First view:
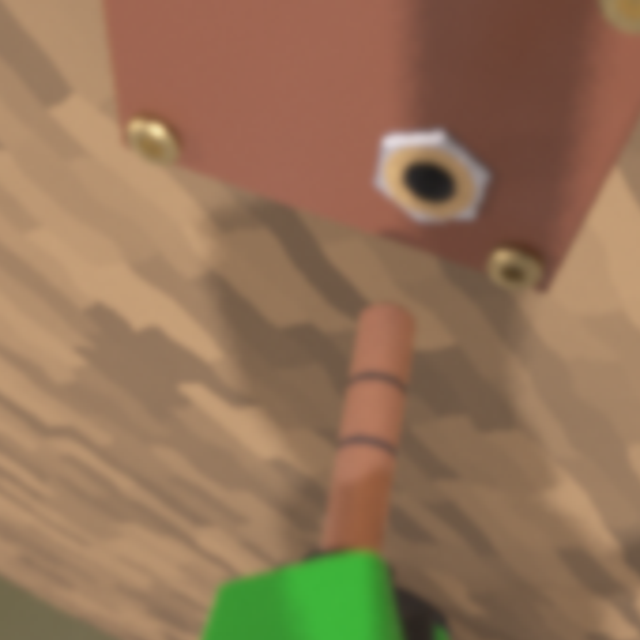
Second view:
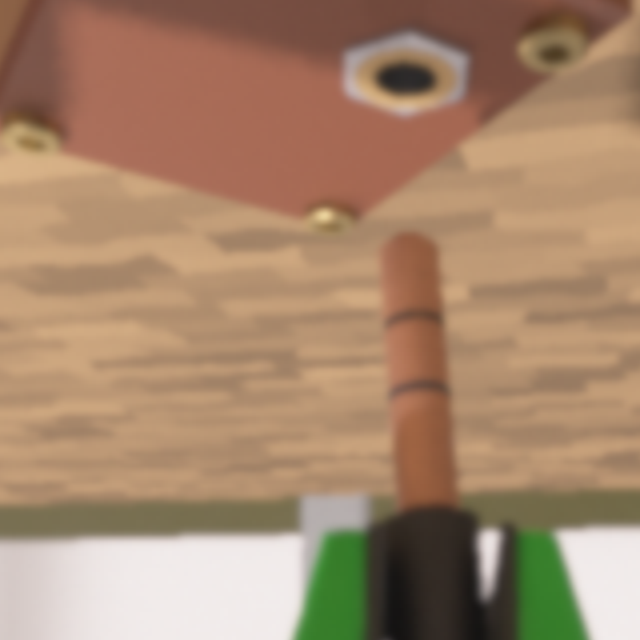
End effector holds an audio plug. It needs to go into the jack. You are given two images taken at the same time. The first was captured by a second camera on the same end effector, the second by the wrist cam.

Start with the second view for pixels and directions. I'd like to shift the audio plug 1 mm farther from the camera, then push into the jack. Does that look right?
Not yet. Swing the audio plug's tail end 5° left and 8° farther from the camera, pivoting on its tip. Then make that move, and guide it straight in.
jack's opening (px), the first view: [429, 182]
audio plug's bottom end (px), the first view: [389, 314]
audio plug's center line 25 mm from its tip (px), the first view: [355, 522]
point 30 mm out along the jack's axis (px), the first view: [350, 407]
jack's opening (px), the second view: [405, 79]
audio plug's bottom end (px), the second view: [408, 243]
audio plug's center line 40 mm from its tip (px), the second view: [437, 621]
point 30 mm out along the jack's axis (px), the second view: [402, 361]
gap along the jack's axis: 18 mm
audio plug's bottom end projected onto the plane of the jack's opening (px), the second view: [410, 77]
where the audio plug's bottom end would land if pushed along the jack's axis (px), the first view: [434, 184]
